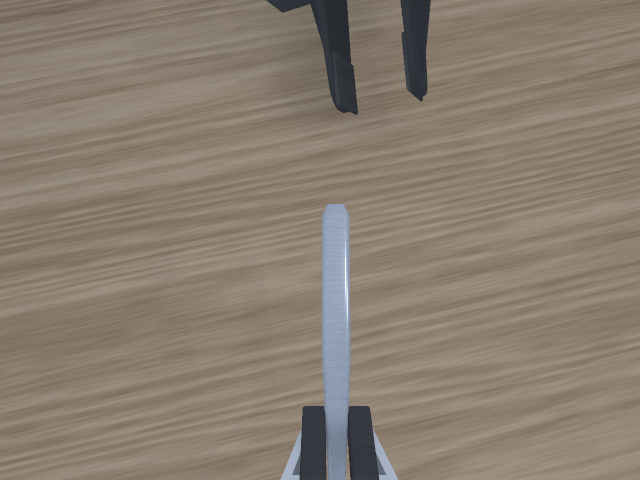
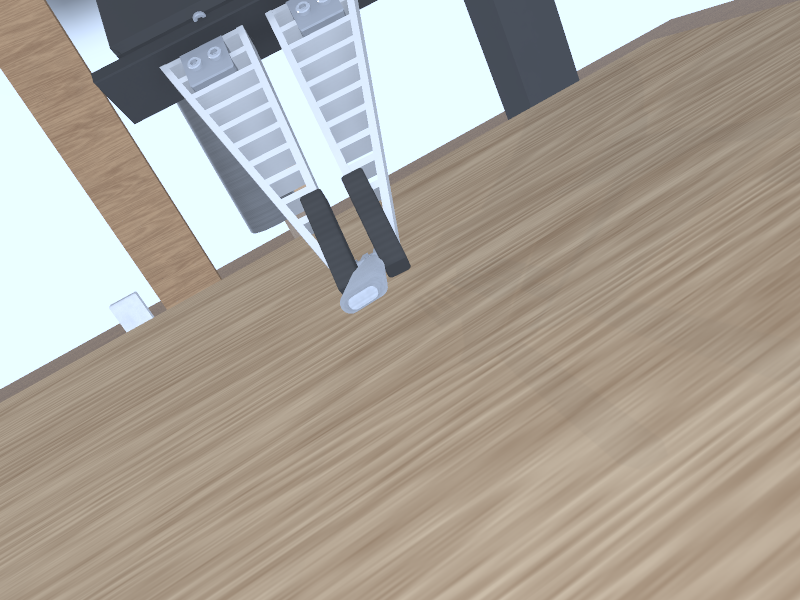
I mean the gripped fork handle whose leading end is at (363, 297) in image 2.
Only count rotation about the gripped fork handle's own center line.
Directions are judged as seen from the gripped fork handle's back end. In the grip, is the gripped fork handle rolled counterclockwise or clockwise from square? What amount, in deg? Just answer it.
clockwise, 6 degrees

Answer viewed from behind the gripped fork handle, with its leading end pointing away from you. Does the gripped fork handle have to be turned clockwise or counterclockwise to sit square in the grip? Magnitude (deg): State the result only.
counterclockwise, 6 degrees

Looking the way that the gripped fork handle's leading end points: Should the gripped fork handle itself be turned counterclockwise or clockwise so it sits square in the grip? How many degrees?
counterclockwise, 6 degrees

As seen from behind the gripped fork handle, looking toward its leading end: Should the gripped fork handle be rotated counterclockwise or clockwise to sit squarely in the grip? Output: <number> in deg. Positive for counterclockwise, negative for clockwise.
6
